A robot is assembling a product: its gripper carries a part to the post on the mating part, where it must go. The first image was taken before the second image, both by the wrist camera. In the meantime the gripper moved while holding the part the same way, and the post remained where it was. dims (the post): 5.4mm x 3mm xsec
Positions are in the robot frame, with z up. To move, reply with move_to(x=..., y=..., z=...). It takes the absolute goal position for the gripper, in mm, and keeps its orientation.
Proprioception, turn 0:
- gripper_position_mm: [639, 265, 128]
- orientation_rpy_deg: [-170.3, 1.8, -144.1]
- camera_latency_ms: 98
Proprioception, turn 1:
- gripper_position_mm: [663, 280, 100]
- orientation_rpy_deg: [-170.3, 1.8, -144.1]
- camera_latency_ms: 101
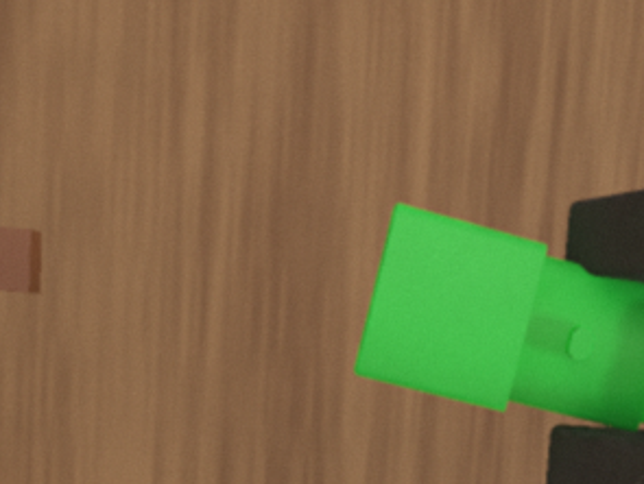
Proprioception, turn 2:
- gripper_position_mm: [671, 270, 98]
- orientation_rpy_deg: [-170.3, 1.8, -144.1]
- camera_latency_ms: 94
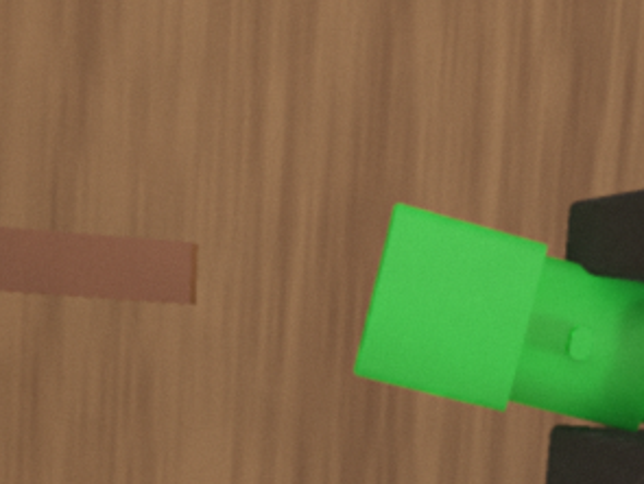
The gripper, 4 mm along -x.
move_to(x=667, y=270, z=98)
